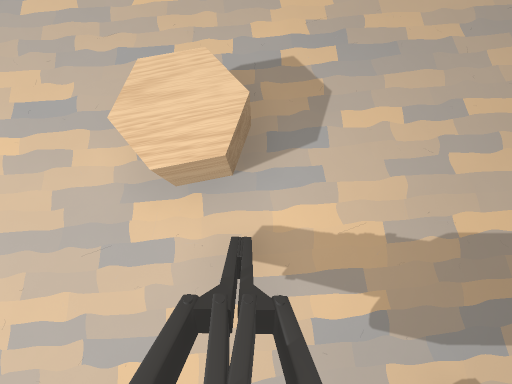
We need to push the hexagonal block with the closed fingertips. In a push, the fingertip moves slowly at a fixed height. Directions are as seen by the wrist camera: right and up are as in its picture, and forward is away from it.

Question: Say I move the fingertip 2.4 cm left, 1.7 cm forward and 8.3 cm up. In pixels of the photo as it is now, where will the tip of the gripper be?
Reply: (211, 133)

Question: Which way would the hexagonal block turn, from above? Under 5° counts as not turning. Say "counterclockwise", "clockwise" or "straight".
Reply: counterclockwise

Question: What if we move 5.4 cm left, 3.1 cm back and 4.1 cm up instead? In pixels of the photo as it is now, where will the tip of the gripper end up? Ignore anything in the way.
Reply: (138, 186)

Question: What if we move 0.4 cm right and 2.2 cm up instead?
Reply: (247, 214)
